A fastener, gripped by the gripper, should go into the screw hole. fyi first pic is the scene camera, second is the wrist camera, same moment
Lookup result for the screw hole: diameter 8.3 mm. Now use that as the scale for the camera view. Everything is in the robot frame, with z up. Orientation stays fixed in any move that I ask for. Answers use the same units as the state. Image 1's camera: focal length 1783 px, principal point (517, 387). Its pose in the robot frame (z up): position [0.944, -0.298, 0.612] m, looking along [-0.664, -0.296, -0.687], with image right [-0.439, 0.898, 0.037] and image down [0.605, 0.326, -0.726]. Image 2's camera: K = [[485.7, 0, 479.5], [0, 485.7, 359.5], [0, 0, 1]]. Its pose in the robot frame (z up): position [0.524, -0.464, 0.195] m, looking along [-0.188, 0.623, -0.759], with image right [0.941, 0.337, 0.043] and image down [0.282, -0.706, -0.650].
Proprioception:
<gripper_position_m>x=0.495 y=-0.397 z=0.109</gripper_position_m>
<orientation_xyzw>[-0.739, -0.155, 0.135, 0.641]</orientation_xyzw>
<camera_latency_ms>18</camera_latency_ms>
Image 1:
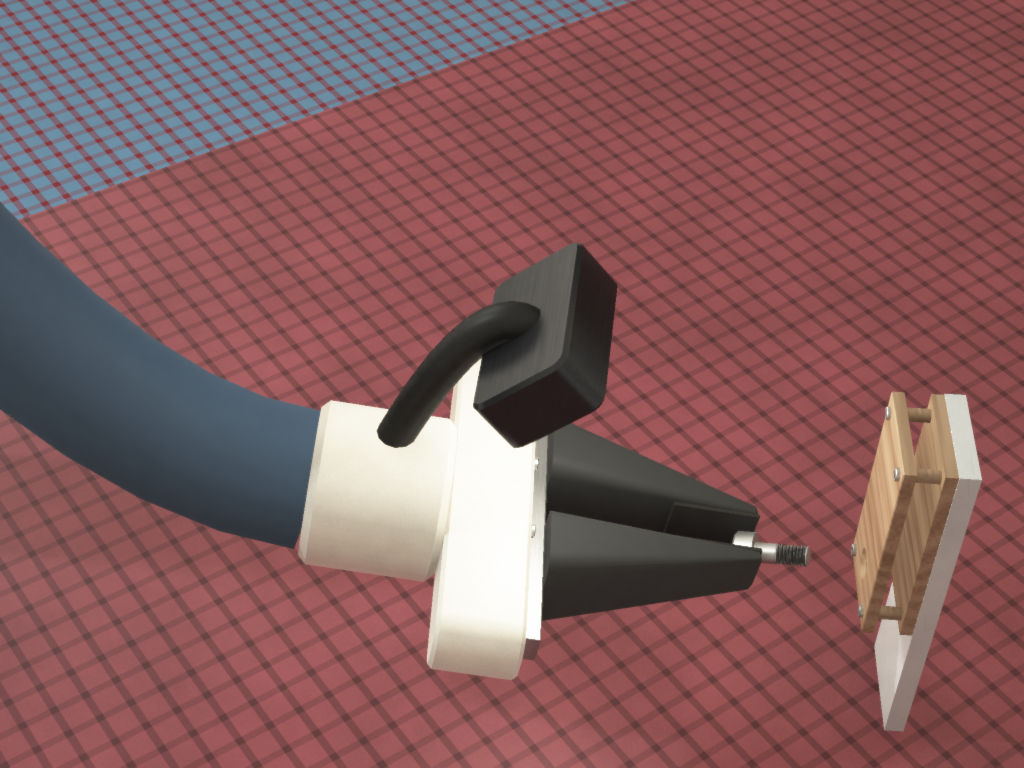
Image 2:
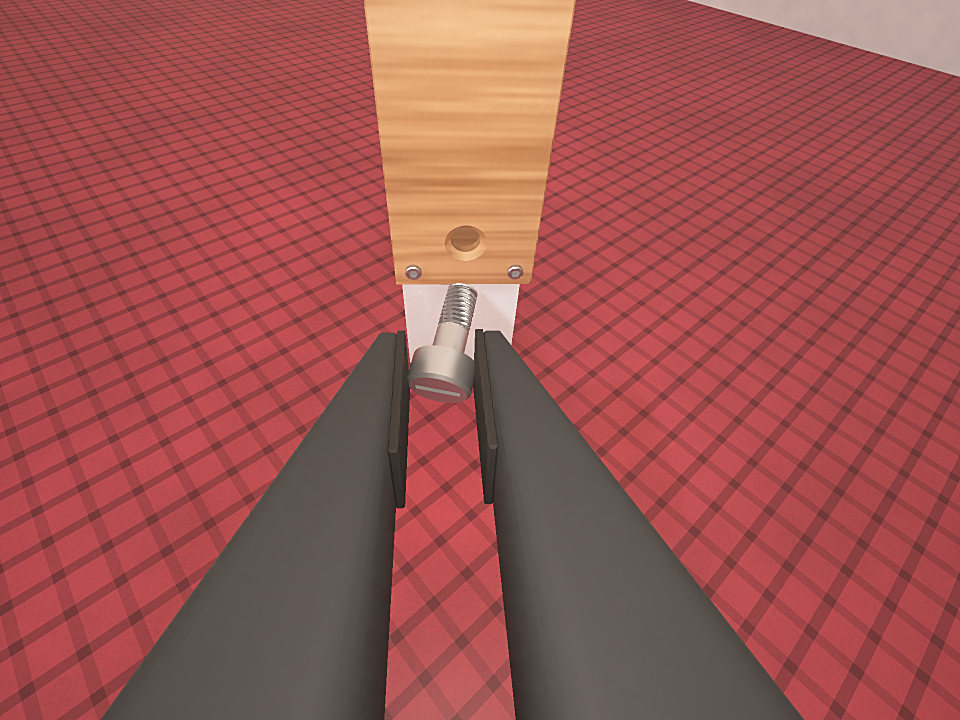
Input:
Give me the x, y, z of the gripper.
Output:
x=0.495 y=-0.397 z=0.109
